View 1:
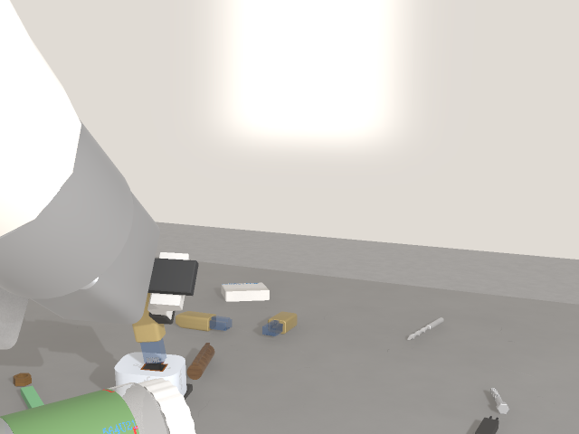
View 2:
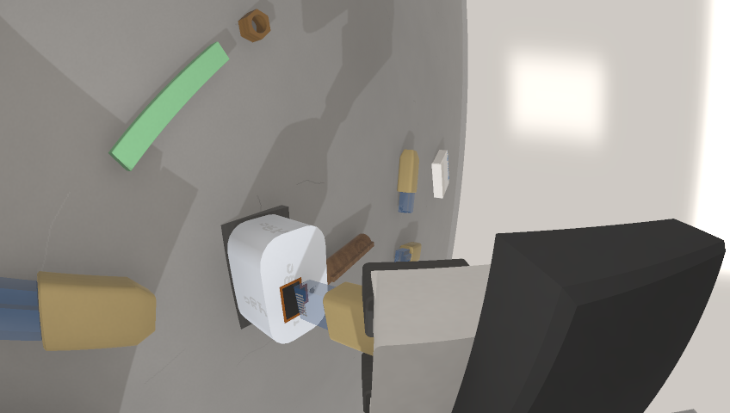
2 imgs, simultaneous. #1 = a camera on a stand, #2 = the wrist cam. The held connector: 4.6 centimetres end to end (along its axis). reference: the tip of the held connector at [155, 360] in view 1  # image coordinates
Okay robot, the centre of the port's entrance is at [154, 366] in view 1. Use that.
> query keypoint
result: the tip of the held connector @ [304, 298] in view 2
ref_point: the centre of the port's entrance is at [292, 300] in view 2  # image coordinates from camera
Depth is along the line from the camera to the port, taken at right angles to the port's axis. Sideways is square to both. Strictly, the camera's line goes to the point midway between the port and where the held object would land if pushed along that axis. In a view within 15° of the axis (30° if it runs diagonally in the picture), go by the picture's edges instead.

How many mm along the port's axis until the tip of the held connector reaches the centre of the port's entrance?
2.2 mm
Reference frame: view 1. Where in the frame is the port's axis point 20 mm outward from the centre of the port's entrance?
[152, 336]
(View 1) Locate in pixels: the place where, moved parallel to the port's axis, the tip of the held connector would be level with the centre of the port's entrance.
[156, 364]
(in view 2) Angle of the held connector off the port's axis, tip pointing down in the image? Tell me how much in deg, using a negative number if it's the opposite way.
+5
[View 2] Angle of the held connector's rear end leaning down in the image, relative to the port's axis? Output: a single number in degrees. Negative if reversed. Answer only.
-5
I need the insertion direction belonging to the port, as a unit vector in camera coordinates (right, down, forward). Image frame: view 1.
[0.00, 0.96, 0.27]
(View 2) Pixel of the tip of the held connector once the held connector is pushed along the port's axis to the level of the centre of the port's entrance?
[299, 296]
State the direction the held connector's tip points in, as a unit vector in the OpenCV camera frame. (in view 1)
[0.14, 0.96, 0.25]
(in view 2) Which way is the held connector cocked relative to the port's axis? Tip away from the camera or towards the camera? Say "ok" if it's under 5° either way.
Away
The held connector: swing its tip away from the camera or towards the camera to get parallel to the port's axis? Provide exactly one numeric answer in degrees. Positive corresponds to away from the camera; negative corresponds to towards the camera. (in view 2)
-6
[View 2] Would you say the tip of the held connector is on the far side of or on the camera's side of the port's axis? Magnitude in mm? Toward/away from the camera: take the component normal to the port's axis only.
Far side, 2.1 mm
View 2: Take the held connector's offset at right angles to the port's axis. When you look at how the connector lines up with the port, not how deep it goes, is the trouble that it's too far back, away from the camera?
Yes
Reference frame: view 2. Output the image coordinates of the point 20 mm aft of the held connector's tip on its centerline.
[351, 315]
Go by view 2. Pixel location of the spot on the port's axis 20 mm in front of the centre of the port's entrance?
[339, 325]
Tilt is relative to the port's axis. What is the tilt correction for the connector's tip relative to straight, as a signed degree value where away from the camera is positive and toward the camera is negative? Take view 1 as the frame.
+3°
